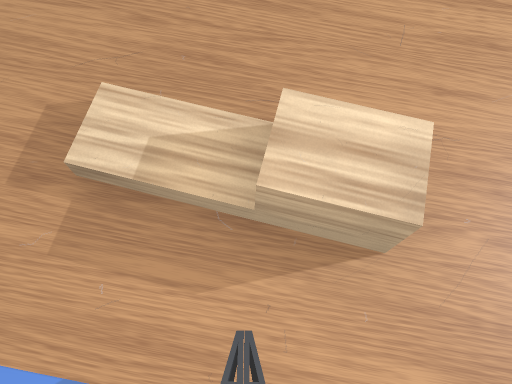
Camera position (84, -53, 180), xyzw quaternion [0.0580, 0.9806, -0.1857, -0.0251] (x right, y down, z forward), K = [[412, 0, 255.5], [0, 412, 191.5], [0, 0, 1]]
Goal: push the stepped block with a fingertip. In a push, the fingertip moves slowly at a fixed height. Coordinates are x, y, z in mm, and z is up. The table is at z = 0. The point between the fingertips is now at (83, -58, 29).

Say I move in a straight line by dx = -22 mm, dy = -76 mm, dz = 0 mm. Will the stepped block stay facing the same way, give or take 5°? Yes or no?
No

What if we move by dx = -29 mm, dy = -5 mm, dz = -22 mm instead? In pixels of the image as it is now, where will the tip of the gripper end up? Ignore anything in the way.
(313, 318)

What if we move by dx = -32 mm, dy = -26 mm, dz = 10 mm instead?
(325, 248)

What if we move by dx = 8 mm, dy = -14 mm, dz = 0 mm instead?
(216, 301)

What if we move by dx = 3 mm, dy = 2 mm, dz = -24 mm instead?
(237, 346)
